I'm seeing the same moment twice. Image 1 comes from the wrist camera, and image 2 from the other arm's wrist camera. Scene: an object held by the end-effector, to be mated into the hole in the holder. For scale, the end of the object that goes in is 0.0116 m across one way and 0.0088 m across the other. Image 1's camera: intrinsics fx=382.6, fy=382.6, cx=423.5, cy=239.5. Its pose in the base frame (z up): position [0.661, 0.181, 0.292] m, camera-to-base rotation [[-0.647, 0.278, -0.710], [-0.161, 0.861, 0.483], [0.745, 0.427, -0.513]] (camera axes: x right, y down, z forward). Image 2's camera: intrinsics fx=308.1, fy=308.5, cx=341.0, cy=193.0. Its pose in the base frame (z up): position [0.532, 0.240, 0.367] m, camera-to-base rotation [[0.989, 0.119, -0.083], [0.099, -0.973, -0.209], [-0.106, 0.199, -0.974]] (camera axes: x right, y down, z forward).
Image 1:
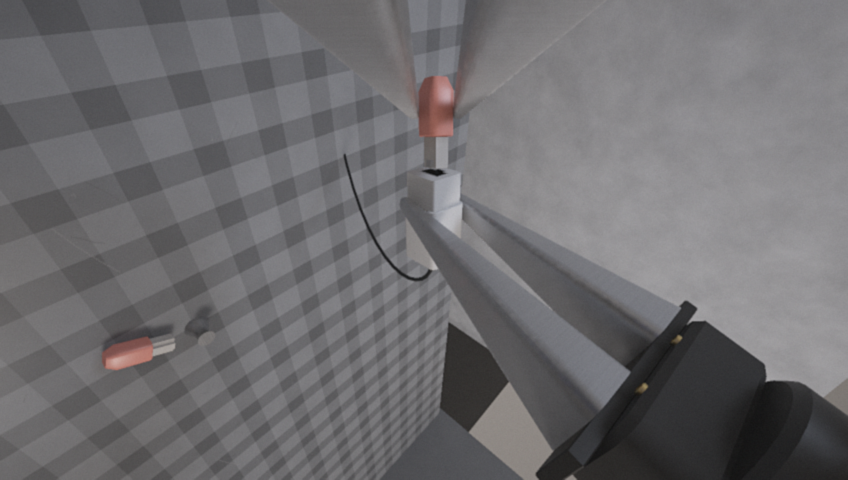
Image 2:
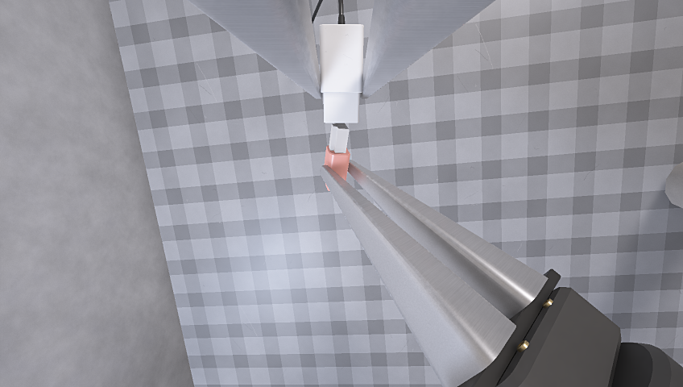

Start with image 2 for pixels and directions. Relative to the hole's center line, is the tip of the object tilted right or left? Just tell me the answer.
Right
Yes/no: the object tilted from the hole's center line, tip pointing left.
No
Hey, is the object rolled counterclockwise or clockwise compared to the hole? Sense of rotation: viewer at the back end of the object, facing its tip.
Clockwise
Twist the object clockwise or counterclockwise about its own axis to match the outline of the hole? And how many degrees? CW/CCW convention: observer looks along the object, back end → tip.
Counterclockwise, 13 deg
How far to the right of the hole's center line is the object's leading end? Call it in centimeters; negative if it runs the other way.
0.01
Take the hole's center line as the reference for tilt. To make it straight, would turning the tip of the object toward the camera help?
No
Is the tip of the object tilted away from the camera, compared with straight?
No
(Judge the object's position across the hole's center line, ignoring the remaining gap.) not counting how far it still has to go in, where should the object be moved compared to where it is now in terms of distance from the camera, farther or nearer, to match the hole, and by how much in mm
farther, 1.6 mm
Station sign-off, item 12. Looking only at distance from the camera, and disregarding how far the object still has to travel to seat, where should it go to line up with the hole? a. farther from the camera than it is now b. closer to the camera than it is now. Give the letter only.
a
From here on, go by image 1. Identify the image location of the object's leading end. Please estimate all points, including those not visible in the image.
(435, 167)
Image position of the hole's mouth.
(433, 172)
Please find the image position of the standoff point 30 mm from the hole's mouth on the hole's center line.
(434, 110)
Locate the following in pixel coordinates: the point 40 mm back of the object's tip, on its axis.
(435, 81)
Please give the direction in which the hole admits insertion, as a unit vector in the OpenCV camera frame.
[0.01, 0.89, 0.46]
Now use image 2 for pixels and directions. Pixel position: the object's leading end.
(341, 125)
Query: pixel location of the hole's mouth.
(341, 120)
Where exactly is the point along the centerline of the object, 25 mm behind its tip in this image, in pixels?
(336, 164)
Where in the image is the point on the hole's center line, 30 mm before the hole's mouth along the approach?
(341, 169)
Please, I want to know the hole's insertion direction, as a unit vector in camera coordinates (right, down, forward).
[0.00, -0.94, -0.34]
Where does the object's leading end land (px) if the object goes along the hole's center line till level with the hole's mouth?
(341, 120)
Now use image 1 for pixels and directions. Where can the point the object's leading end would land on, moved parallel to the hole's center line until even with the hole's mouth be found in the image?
(435, 173)
